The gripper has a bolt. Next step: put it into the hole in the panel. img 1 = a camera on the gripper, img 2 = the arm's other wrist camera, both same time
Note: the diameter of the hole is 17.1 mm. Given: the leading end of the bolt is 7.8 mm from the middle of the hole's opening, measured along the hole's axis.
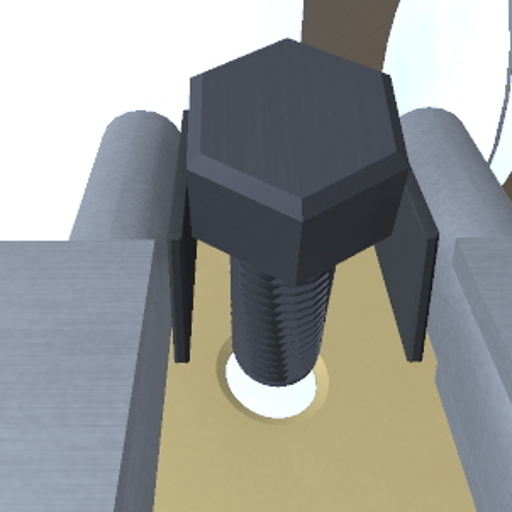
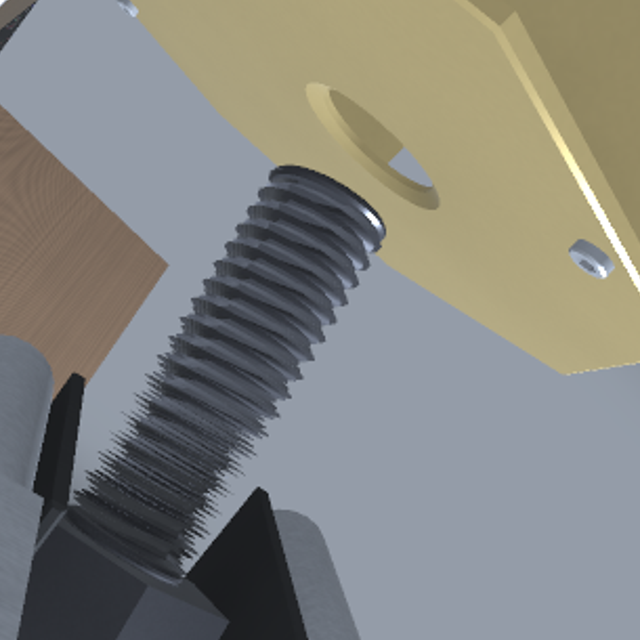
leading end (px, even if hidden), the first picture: (275, 345)
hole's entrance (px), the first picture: (272, 372)
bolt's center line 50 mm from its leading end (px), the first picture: (289, 175)
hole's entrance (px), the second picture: (371, 147)
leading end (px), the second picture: (330, 201)
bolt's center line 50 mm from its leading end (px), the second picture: (104, 573)
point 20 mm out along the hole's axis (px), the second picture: (254, 270)
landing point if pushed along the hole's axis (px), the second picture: (376, 152)
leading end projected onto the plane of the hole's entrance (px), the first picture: (267, 371)
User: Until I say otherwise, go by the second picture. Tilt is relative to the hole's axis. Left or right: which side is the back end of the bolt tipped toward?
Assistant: Right
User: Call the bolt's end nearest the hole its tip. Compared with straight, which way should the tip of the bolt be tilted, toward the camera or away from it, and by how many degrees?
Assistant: Toward the camera, 9.3°
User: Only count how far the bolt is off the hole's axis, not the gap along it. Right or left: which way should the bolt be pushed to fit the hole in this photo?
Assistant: It should be pushed to the left.
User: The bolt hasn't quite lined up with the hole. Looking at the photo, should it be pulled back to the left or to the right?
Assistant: It should be pulled back to the left.
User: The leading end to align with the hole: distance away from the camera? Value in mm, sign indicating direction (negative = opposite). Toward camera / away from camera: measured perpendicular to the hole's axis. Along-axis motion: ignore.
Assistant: -0.3
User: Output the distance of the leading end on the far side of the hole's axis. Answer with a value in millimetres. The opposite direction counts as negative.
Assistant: +0.3
